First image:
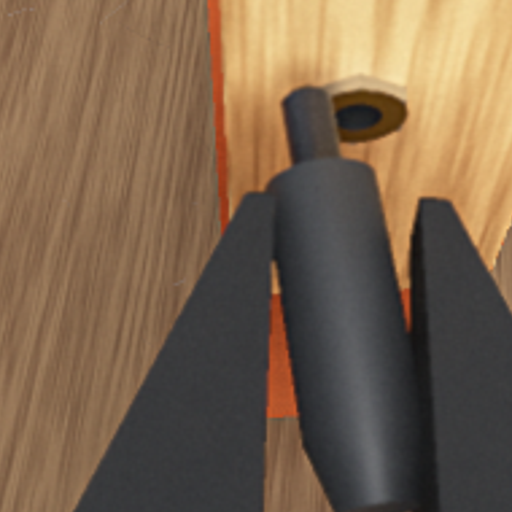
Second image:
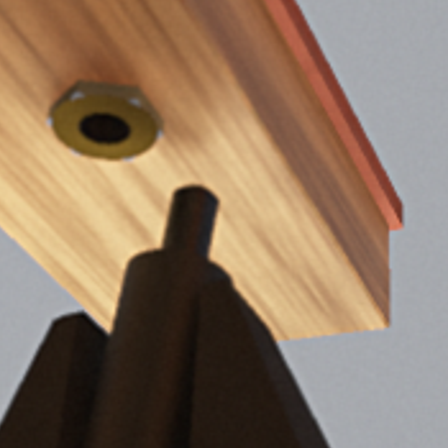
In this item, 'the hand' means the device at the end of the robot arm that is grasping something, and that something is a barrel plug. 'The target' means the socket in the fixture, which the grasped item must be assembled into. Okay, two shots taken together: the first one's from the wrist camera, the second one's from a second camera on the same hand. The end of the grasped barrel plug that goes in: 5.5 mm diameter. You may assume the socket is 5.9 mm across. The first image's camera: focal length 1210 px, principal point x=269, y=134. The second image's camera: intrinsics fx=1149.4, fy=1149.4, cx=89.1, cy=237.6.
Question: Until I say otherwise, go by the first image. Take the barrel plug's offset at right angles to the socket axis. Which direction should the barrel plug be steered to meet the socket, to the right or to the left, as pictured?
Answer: It should be steered to the right.
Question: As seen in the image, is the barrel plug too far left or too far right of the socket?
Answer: Too far left
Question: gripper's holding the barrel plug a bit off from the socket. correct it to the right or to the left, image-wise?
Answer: to the right
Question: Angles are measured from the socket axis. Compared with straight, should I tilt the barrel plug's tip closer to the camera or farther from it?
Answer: Farther from the camera.
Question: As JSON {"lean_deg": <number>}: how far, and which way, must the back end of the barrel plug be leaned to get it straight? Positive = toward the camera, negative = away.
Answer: {"lean_deg": 2.2}
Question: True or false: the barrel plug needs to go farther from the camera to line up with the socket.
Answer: True
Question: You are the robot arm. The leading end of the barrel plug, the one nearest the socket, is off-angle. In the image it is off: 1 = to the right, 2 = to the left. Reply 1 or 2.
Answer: 2
